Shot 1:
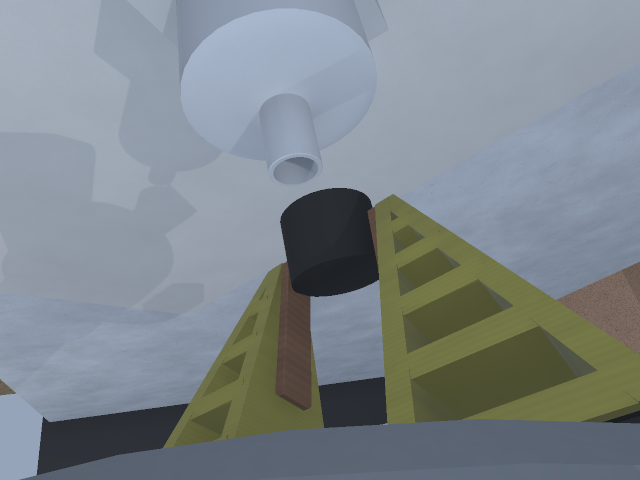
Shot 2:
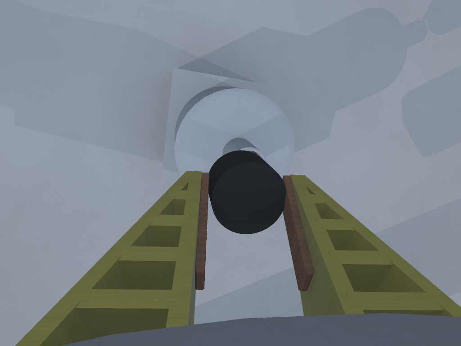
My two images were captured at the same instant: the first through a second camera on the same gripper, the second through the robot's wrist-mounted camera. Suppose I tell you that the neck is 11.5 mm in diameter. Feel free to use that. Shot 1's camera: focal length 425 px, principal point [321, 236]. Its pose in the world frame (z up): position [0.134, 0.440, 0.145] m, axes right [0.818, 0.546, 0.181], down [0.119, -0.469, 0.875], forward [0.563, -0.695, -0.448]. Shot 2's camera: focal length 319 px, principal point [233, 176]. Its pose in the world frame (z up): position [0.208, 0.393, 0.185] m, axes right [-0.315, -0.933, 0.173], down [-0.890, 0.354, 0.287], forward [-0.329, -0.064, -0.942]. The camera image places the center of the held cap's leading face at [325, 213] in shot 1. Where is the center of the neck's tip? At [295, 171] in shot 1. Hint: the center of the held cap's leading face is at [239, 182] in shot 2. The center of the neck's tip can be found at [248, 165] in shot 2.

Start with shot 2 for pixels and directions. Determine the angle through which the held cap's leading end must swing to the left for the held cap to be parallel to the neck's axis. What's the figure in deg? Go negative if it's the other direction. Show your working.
Leading end at [239, 182]
10 mm back along its center line: [246, 194]
If it were straight, that would be at [247, 195]
The difference has a component of 0.6 px to the left
At about 4.17 px/mm, that's 0.6 / 4.17 = 0.1 mm
Its tail end leans asin(0.1 / 10) = 1° that way, so its leading end points to the right
So: 1
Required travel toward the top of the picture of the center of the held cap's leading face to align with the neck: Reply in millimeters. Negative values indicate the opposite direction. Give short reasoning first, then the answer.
Leading end at [239, 182], neck at [248, 165]
Gap along the axis ≈ 13.3 mm
Pushed straight on, it lands at [231, 168]
Its miss has a component of 2.3 px toward the bottom of the picture
Scale that way ≈ 3.17 px/mm
Offset = 2.3 / 3.17 = 0.7 mm
So: 0.7
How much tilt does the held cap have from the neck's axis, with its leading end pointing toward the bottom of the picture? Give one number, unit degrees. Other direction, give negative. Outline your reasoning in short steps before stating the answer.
Leading end at [239, 182]
10 mm back along its center line: [246, 194]
If it were straight, that would be at [247, 195]
The difference has a component of 0.4 px toward the top of the picture
At about 4.0 px/mm, that's 0.4 / 4.0 = 0.1 mm
Its tail end leans asin(0.1 / 10) = 1° that way, so its leading end points toward the bottom of the picture
So: 1
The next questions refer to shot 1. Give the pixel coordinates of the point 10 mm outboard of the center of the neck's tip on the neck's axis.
[303, 212]
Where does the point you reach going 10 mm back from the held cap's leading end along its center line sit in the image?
[337, 261]
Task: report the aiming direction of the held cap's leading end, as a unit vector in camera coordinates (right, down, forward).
[-0.20, -0.87, 0.45]
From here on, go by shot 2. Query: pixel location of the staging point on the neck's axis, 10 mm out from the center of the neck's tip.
[256, 174]
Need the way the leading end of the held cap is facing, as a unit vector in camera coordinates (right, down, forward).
[-0.16, -0.28, 0.95]
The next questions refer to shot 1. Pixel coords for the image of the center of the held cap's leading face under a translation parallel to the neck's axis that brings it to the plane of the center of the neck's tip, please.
[313, 157]
